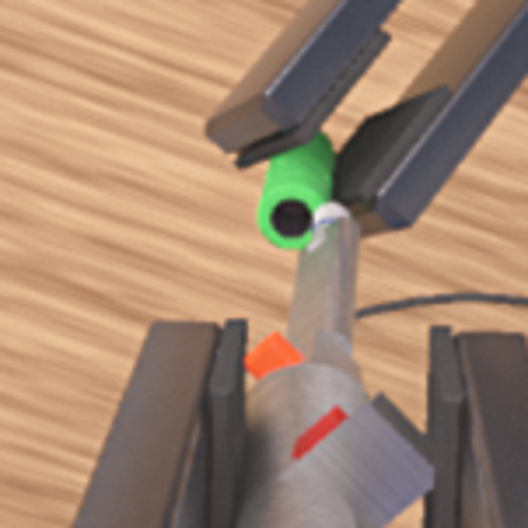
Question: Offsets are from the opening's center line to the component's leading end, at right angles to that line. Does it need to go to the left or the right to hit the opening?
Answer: left

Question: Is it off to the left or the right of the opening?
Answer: right

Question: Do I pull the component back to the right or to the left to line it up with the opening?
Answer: left
